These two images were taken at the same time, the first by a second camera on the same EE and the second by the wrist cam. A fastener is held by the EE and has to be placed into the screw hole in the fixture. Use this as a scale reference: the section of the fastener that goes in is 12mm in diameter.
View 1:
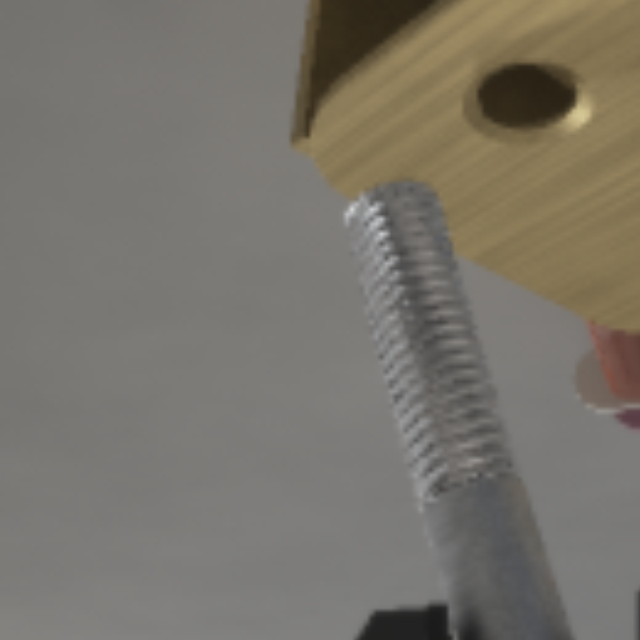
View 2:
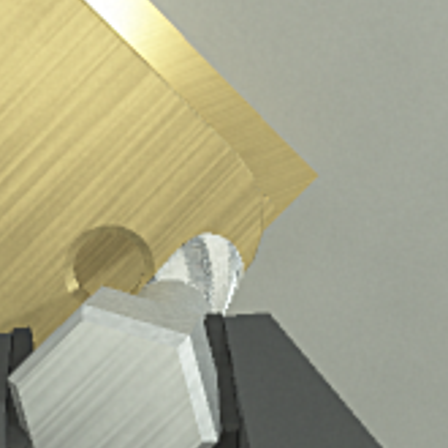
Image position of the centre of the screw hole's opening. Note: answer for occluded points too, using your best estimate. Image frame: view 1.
(527, 105)

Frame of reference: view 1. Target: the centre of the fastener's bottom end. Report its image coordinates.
(391, 207)

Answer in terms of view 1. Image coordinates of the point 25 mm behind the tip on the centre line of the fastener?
(441, 392)

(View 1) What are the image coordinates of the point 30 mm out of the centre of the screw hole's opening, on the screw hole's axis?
(536, 311)

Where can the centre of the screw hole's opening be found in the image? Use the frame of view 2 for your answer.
(109, 269)

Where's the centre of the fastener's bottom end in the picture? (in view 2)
(208, 267)

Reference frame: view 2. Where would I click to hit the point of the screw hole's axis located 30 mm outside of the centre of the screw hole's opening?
(110, 320)

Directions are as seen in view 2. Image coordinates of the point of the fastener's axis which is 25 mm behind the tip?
(186, 300)

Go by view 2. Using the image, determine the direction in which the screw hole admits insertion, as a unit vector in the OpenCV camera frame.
[-0.16, -0.18, 0.97]

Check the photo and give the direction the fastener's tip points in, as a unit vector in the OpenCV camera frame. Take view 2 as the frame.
[0.08, -0.12, 0.99]

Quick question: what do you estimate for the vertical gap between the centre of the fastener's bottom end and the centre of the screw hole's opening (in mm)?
12.9

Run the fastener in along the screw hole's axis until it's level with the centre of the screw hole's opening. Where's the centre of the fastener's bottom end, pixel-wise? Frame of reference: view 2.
(201, 249)

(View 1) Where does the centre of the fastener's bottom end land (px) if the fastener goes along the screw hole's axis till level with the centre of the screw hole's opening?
(395, 125)

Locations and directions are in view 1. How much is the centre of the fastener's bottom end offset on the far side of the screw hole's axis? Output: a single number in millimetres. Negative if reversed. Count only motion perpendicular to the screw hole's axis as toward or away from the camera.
3.6

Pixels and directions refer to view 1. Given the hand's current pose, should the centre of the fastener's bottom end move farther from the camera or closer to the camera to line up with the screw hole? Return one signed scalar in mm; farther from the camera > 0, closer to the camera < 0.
-3.6

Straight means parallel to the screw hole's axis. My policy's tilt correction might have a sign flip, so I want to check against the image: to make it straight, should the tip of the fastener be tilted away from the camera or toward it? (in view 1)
The tip should be tilted away from the camera.

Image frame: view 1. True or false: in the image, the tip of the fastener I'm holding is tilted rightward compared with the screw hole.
False

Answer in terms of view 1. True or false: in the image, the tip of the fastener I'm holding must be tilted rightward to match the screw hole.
True

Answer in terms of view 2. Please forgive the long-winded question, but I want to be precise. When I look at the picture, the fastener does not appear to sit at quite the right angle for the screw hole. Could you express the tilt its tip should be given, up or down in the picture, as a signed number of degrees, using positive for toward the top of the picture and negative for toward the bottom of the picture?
+4°

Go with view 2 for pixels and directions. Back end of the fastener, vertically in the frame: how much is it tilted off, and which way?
4°, up
